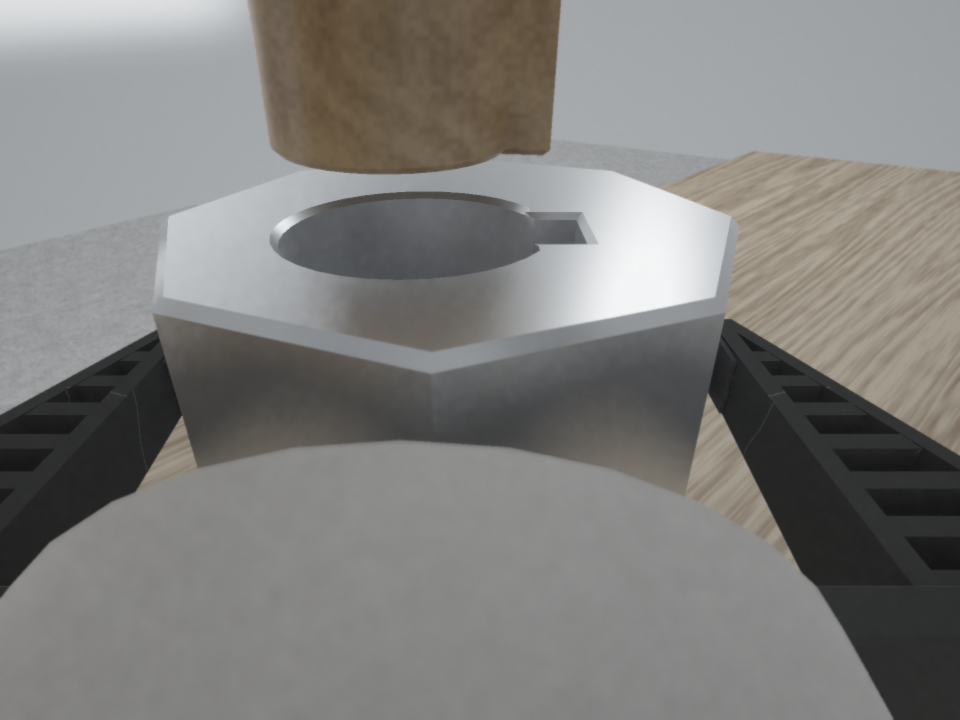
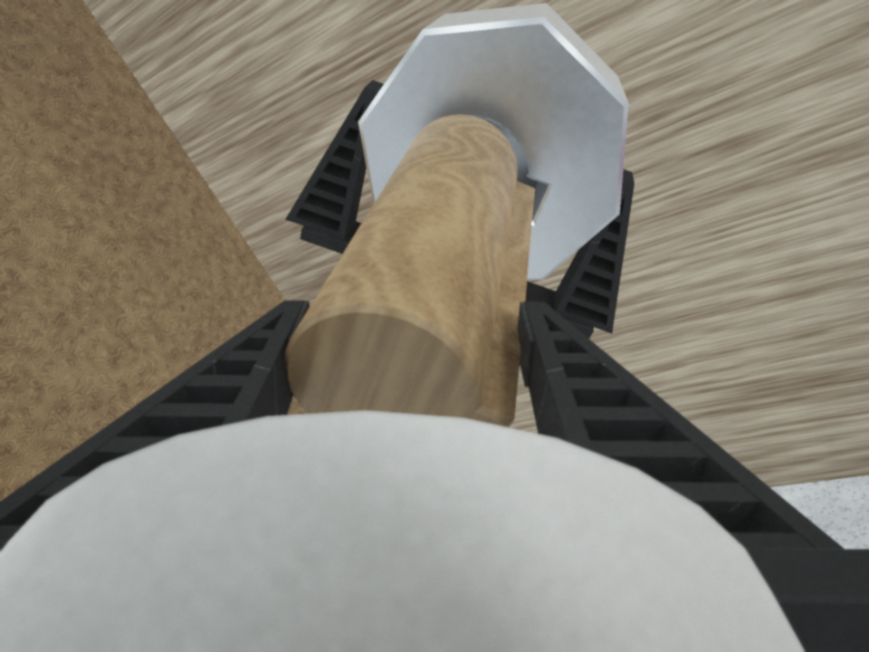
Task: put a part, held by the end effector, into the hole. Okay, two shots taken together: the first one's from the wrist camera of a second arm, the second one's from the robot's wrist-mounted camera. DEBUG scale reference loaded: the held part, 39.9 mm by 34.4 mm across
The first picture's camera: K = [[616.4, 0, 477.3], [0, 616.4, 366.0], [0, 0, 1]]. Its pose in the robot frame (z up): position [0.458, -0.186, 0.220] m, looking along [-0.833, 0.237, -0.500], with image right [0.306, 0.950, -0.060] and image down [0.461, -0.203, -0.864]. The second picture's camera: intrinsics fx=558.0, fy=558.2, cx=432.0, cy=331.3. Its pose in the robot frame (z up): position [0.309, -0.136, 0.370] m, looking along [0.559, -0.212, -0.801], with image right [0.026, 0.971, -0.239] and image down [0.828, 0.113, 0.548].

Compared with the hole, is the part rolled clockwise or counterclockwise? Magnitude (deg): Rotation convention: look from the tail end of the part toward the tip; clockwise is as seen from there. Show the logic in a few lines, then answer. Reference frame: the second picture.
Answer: Across its tip, its midline runs from (403, 146) to (517, 195)
Matched to the hole, that would run from (402, 151) to (519, 191)
So it's rolled about 4° clockwise
Final answer: clockwise, 4 deg
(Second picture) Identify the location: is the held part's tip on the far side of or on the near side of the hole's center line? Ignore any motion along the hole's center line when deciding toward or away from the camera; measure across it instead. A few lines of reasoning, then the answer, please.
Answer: The second picture: tip at (461, 171), hole at (469, 179)
The first picture: tip at (393, 144), hole at (413, 226)
Let g be the gap along the axis, d the offset away from the second picture's camera, and s the offset to the right in the second picture
s ≈ -3.3 mm
In the second picture it looks -1.4 mm out along the axis: 0.36 g + 0.93 d + 0.02 s = -1.4
In the first picture it looks 11.8 mm out along the axis: 0.95 g - 0.29 d - 0.05 s = 11.8
Solving: g = 10.6 mm, d = -5.5 mm
Final answer: near side
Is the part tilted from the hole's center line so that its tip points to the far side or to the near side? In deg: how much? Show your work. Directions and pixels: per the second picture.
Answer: If it were straight, the part would be seen about 21° from end-on
It's seen about 23° from end-on
Its tail end leans 23 - 21 = 2° to the far side, so its tip points to the near side
Final answer: near side, 2 deg
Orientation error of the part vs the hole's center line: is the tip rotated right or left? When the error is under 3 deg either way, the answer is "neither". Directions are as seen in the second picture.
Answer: neither
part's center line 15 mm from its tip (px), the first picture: (386, 28)
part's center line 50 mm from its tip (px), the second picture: (432, 250)
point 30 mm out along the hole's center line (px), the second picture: (455, 216)
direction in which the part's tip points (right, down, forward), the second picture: [0.18, -0.60, 0.78]
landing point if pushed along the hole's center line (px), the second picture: (465, 160)
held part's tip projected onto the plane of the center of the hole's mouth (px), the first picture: (397, 215)
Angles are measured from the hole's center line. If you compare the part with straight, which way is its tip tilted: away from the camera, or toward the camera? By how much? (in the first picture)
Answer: Away from the camera, 2 degrees
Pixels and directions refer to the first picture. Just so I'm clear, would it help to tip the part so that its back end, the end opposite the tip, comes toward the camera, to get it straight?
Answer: No
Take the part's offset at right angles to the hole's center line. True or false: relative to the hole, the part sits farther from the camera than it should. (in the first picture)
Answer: True
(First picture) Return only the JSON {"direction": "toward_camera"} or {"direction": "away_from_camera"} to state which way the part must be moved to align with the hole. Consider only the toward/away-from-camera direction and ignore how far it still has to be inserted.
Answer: {"direction": "toward_camera"}
